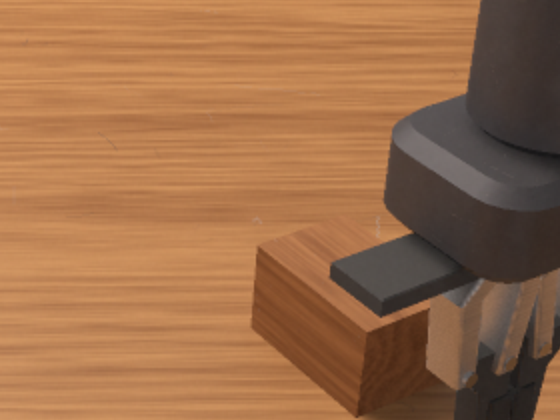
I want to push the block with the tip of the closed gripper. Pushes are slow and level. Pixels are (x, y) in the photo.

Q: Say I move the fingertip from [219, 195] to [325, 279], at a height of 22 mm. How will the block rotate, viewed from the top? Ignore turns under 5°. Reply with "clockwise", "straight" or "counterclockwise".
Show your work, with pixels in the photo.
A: In the photo, it goes mostly right.
The center of mass is at [350, 312]. Projected to the push's height, it's at [352, 299].
The push's line passes through the center of mass.
Pushing right, through the center of mass, slides it with almost no turn.
Answer: straight
